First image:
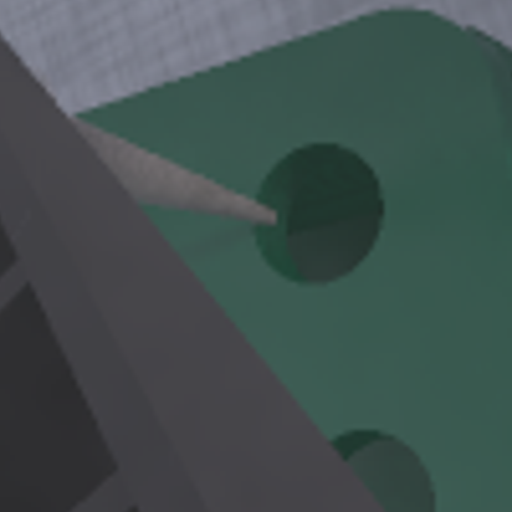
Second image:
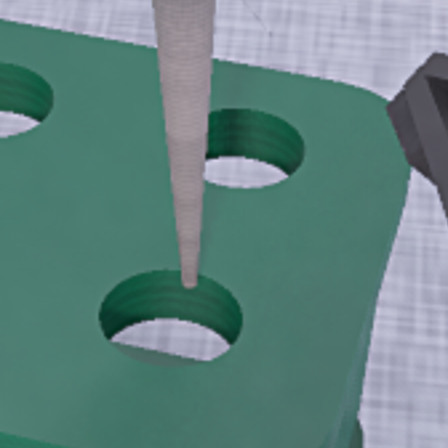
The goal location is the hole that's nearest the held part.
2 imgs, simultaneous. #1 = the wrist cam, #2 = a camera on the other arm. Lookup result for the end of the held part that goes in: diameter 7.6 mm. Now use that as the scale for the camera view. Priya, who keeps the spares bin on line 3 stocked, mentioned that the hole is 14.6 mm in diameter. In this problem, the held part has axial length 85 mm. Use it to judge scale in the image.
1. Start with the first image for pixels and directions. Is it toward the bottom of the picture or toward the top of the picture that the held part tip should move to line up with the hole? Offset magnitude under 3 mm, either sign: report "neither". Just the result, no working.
neither

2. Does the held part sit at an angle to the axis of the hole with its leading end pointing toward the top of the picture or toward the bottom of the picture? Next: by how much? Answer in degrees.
1° up

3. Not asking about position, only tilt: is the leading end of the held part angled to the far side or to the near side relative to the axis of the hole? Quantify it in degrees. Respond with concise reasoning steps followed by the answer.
Leading end at (270, 217)
30 mm back along its center line: (120, 170)
If it were straight, that would be at (107, 159)
The difference has a component of 15.7 px to the near side
At about 8.94 px/mm, that's 15.7 / 8.94 = 1.8 mm
Its back end leans asin(1.8 / 30) = 3° that way, so its leading end points to the far side
Answer: 3° to the far side

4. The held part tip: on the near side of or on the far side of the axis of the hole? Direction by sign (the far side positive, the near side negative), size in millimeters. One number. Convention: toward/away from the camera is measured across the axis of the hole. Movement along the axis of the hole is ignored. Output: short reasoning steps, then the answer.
The first image: leading end at (270, 217), hole at (316, 213)
The second image: leading end at (189, 282), hole at (171, 317)
Let g be the gap along the axis, d the offset away from the first image's camera, and s the offset downward in the first image
s ≈ 2.0 mm
In the first image it looks 4.2 mm out along the axis: 0.5 g + 0.87 d - 0.01 s = 4.2
In the second image it looks 3.6 mm out along the axis: 0.74 g + 0.47 d + 0.49 s = 3.6
Solving: g = 0.7 mm, d = 4.4 mm
Answer: +4.4
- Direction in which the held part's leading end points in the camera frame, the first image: [0.61, 0.18, 0.77]
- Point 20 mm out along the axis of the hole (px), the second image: (178, 157)
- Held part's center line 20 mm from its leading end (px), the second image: (186, 125)
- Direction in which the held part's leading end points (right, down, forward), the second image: [0.02, 0.64, 0.77]
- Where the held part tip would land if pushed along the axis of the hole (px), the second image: (189, 288)
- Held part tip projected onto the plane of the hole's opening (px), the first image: (274, 218)
